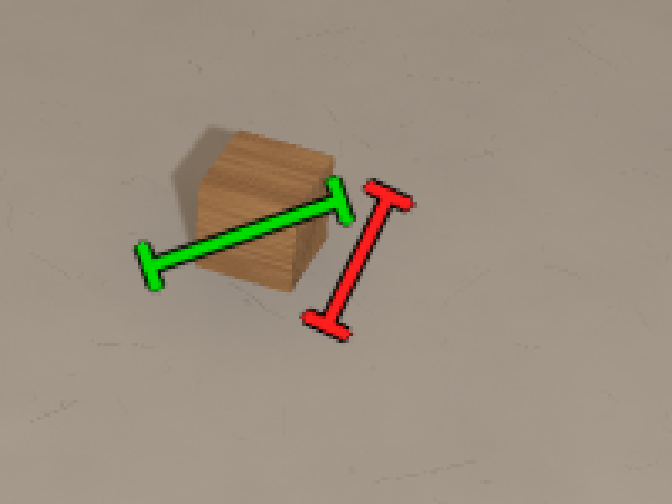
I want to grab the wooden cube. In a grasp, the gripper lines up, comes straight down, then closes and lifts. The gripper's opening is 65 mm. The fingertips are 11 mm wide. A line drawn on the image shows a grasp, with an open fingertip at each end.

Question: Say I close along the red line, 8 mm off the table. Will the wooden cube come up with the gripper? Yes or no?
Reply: No
